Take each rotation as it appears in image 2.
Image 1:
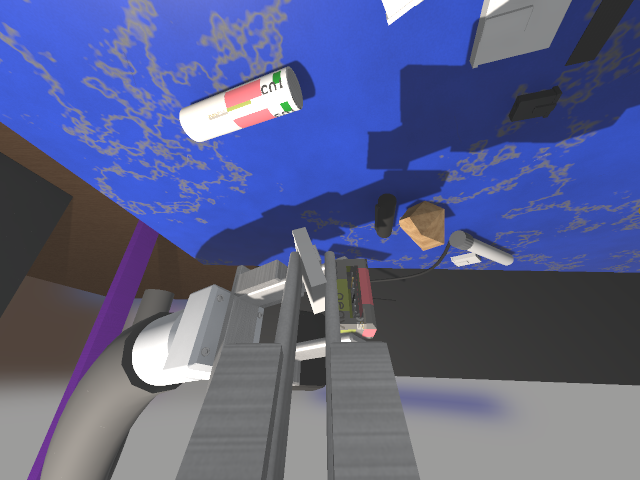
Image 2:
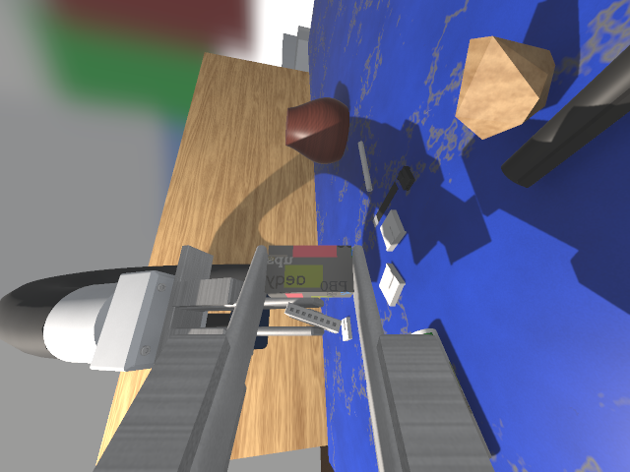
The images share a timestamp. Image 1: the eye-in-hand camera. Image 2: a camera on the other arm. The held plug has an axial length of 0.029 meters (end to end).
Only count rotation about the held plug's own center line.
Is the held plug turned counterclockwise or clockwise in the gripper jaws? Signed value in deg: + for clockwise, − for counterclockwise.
19
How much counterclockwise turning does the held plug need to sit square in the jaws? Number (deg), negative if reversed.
19
